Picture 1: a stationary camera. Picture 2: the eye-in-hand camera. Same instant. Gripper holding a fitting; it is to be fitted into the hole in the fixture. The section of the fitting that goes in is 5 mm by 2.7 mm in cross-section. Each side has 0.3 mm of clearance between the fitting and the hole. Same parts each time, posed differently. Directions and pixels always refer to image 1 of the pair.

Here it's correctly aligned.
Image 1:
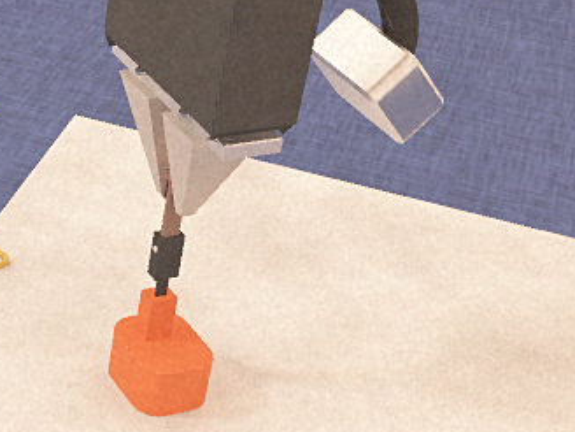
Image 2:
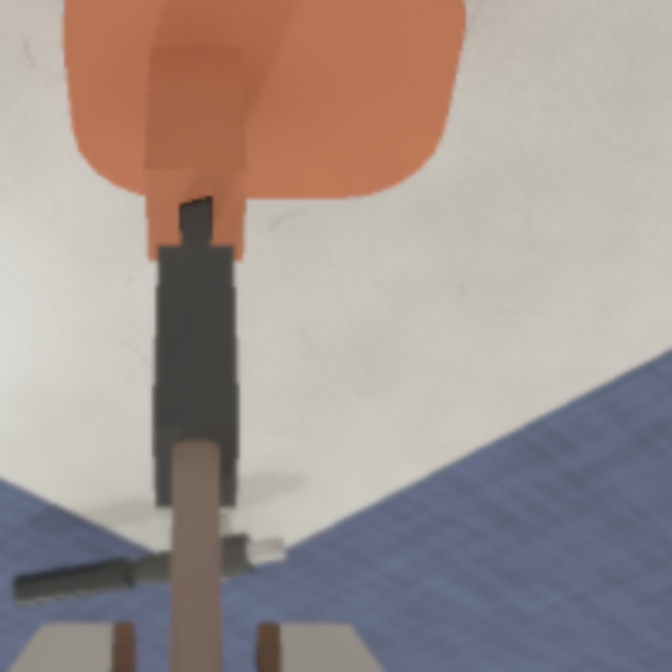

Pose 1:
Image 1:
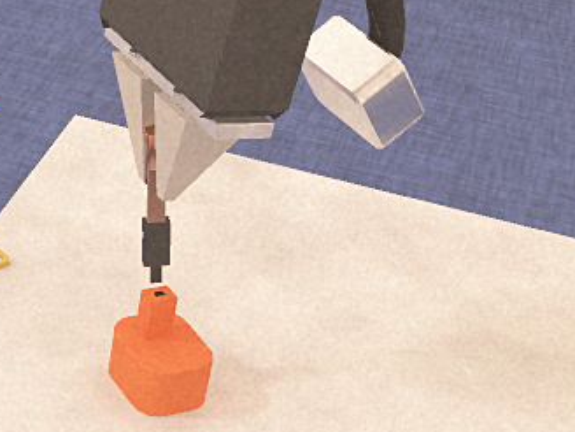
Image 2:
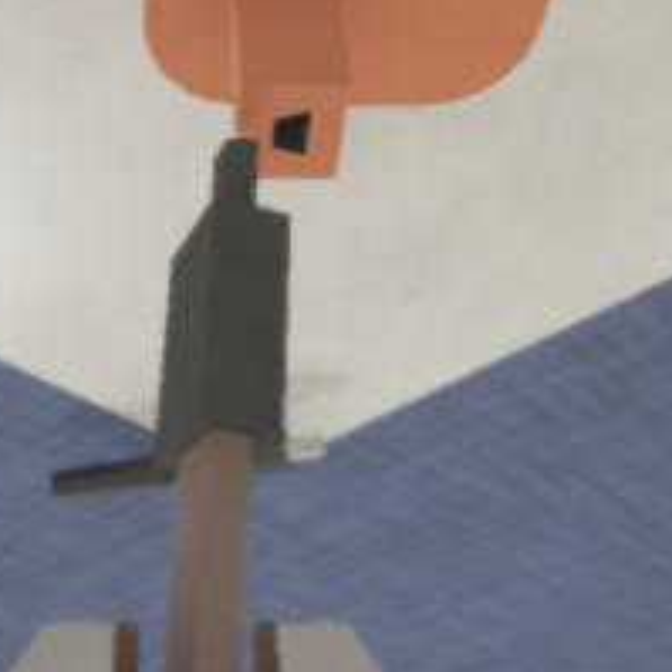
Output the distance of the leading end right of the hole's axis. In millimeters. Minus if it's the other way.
-2
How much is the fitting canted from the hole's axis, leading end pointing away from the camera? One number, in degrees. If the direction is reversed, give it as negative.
0
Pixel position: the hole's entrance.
(159, 293)
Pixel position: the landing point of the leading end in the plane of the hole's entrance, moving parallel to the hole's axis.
(154, 286)
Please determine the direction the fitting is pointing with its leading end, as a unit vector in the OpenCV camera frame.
[0.04, 0.81, 0.58]

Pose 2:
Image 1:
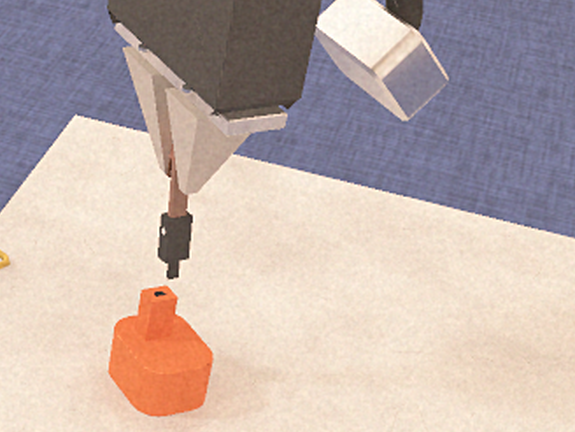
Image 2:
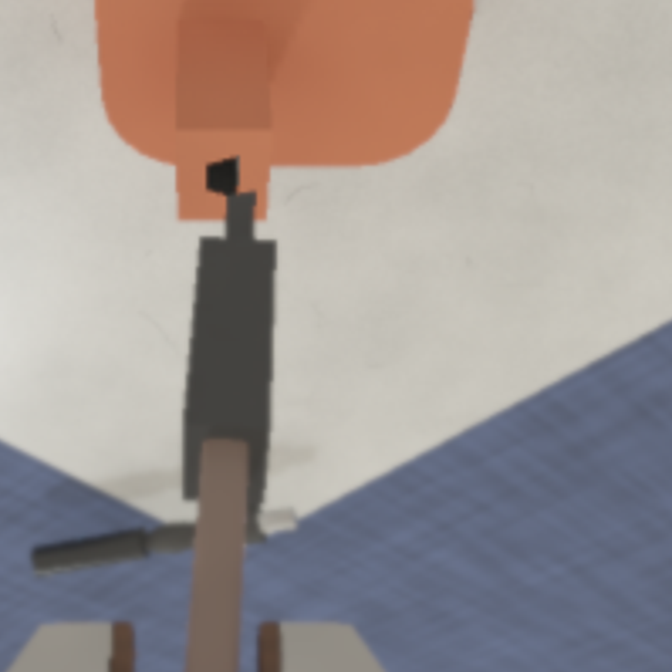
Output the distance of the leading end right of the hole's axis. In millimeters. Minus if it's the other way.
4
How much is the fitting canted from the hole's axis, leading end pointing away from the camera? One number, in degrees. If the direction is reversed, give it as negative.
-2
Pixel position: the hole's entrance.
(159, 293)
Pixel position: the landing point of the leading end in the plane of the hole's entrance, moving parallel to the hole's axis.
(168, 294)
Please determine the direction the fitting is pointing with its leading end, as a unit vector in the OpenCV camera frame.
[-0.03, 0.83, 0.56]
